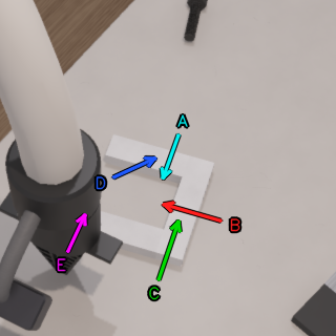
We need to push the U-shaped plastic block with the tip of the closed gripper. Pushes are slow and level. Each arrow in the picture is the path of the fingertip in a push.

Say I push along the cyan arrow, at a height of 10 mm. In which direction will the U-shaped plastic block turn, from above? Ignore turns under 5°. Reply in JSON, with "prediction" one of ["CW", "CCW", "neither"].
{"prediction": "neither"}

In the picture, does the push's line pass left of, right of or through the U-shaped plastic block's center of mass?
Through it

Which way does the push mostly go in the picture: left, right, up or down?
down

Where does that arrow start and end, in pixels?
From (178, 135) to (163, 177)
